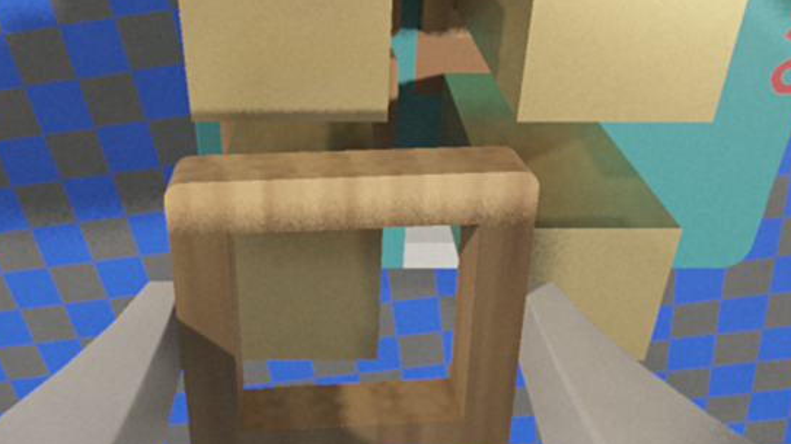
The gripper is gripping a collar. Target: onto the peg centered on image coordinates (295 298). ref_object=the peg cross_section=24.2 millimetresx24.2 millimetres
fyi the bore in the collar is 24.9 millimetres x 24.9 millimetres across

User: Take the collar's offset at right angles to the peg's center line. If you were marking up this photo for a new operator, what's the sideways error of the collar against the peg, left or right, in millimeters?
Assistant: Right, 6.6 mm
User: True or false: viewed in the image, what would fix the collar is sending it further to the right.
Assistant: False
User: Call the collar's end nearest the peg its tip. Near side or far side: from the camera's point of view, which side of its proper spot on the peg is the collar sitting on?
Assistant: Near side
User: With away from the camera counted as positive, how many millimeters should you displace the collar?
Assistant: 13.7 mm
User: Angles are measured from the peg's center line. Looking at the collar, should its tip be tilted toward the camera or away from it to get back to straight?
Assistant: toward
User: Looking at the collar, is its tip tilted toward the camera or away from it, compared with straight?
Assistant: away
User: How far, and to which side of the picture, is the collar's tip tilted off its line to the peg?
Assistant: 3.9° to the left
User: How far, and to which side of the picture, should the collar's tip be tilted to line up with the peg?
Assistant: 3.9° to the right
